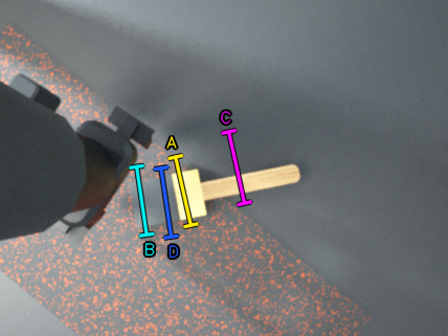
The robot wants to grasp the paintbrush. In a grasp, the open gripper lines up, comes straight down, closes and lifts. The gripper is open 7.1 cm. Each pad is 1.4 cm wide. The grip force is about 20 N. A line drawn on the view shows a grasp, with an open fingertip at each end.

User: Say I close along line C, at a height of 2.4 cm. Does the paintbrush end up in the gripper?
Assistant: No.
